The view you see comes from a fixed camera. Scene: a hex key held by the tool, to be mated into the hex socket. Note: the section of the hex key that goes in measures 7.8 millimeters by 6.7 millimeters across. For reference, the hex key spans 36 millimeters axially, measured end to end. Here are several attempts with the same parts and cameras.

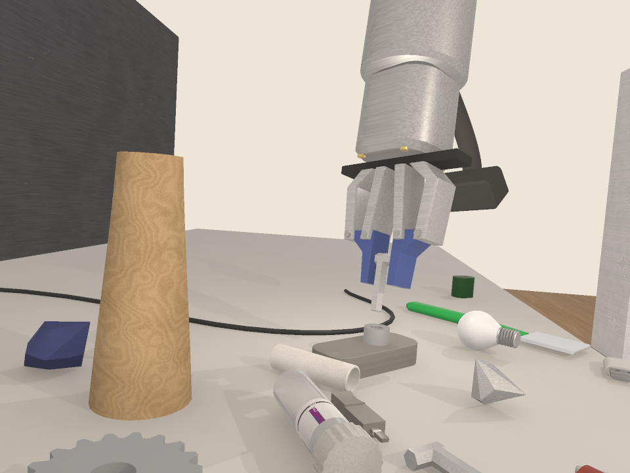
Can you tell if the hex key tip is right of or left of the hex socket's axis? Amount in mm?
left, 1 mm
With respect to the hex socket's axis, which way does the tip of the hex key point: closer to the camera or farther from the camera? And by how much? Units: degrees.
closer, 13.7°
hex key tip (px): (375, 311)
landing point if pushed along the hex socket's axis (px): (374, 326)
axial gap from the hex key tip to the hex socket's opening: 9 mm

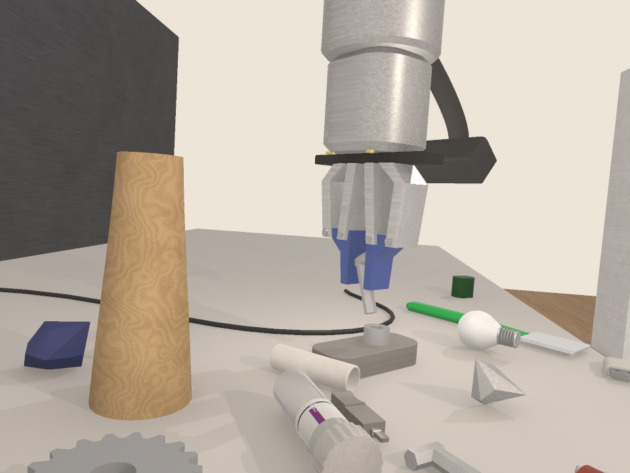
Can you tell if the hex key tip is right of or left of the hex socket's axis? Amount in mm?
left, 4 mm
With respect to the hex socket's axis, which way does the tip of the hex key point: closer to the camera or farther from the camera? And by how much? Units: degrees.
closer, 16.5°
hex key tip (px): (370, 313)
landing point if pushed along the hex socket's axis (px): (369, 329)
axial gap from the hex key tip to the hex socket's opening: 10 mm

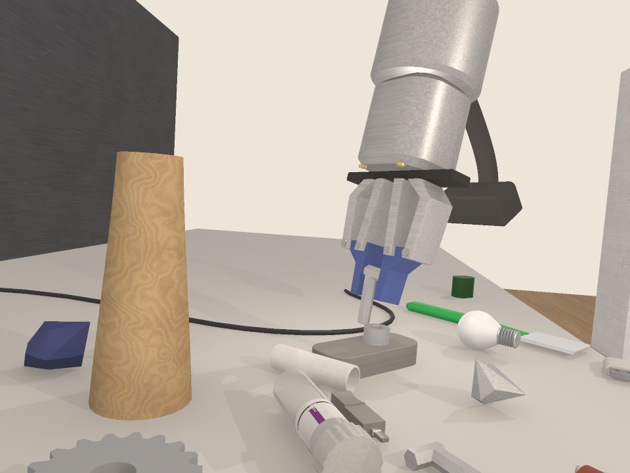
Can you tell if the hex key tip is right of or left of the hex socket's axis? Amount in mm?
left, 9 mm
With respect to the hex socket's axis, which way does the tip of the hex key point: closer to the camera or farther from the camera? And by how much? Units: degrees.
farther, 1.2°
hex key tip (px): (363, 322)
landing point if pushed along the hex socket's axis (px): (363, 323)
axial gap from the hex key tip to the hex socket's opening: 0 mm

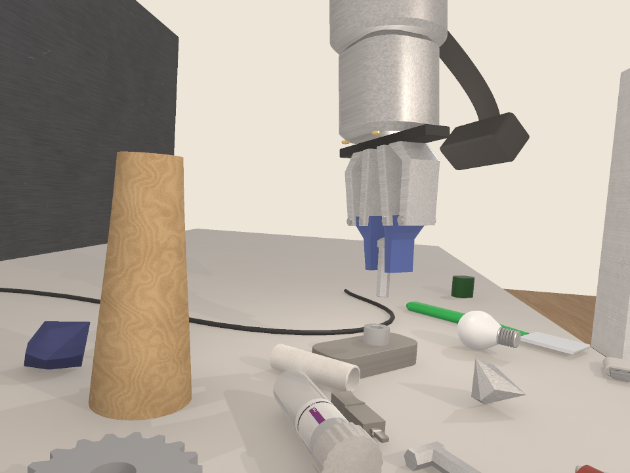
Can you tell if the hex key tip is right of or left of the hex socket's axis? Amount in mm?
right, 2 mm
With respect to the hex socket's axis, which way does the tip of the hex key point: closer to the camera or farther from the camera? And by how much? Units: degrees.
closer, 6.5°
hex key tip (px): (382, 296)
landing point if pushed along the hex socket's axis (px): (380, 326)
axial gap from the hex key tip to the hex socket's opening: 19 mm

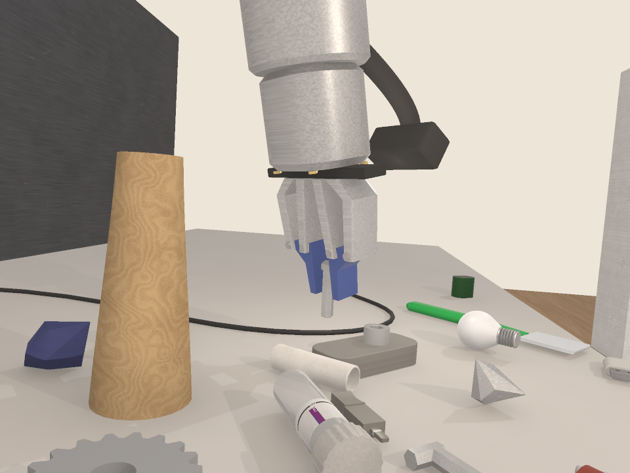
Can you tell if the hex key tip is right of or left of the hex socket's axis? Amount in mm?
left, 32 mm
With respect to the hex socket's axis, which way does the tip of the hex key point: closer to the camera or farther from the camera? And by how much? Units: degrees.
farther, 5.3°
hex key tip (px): (326, 316)
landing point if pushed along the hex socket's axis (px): (326, 317)
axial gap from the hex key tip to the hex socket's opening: 1 mm

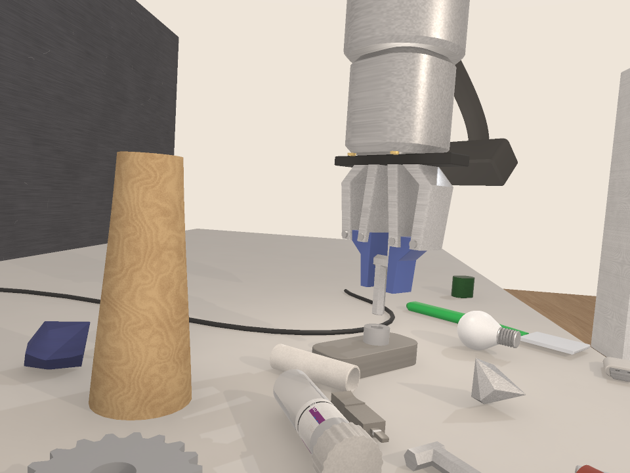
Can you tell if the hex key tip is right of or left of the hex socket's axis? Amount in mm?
0 mm
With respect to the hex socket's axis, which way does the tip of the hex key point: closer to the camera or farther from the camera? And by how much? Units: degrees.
0.0°
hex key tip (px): (377, 313)
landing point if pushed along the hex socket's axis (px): (377, 326)
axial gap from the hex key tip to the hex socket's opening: 8 mm

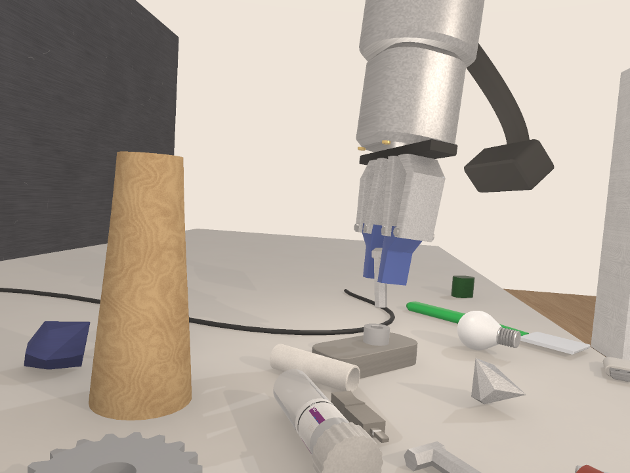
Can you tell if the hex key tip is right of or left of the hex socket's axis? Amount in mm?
right, 2 mm
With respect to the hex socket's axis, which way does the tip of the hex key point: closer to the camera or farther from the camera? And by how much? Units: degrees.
closer, 3.6°
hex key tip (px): (381, 307)
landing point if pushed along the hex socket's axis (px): (379, 327)
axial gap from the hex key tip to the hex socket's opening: 12 mm

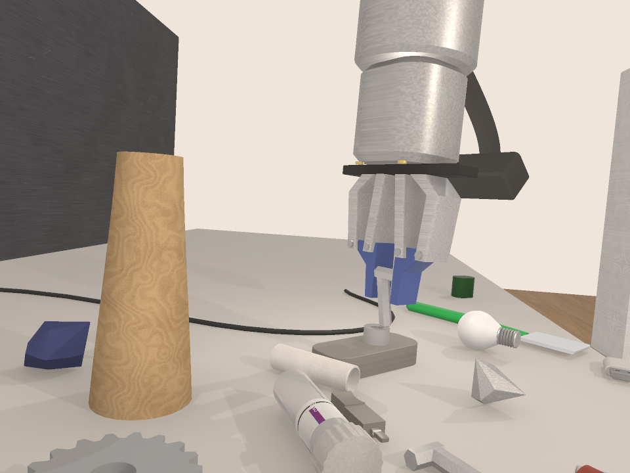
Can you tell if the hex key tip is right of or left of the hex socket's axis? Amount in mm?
right, 5 mm
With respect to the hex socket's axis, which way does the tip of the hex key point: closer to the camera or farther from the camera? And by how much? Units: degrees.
farther, 7.2°
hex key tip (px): (385, 325)
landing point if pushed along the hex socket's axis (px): (385, 328)
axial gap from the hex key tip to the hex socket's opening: 2 mm
